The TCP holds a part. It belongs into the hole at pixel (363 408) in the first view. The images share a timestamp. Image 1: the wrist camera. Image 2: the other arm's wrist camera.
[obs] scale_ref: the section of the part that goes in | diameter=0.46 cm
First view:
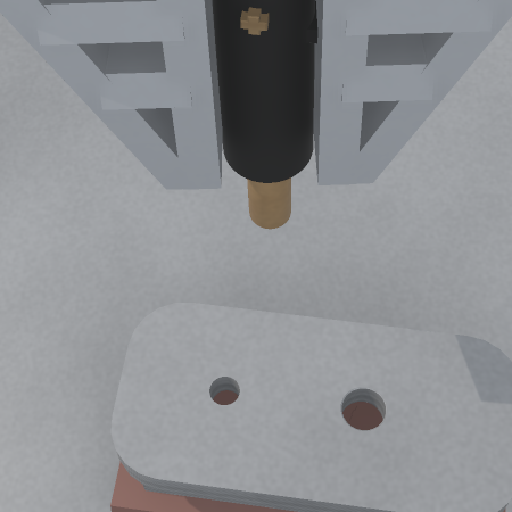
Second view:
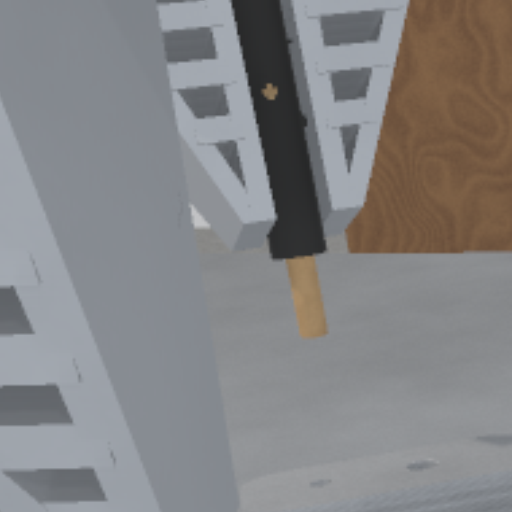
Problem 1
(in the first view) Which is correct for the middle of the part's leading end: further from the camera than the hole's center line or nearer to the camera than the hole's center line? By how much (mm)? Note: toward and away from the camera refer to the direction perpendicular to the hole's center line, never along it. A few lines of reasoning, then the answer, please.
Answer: The first view: tip at [270, 211], hole at [363, 408]
The second view: tip at [314, 335], hole at [422, 464]
Let g be the gap along the axis, d the offset away from the first view's camera, and s the offset to the right in the first view
s ≈ -11.9 mm
In the first view it looks 19.0 mm out along the axis: 0.36 g + 0.92 d + 0.12 s = 19.0
In the second view it looks 23.2 mm out along the axis: 0.96 g + 0.26 d + 0.05 s = 23.2
Solving: g = 21.0 mm, d = 14.0 mm
So: further, 14.0 mm
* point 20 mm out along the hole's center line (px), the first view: [375, 338]
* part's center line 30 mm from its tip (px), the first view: [264, 28]
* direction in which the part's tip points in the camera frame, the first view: [0.02, 0.52, 0.85]
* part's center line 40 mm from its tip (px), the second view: [263, 63]
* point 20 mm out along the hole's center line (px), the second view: [403, 340]
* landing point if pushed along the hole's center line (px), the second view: [337, 458]
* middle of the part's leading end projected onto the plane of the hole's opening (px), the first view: [272, 297]

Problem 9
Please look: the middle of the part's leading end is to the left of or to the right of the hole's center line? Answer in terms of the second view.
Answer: left

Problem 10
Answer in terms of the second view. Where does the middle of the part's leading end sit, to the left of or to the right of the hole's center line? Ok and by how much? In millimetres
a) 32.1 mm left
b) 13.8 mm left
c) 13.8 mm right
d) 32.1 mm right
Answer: b

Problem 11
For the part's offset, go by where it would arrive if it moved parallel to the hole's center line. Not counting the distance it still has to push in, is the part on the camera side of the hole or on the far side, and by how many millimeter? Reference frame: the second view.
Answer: On the far side, 12.1 mm.

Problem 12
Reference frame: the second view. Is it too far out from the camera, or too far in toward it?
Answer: Too far out from the camera, 12.1 mm.
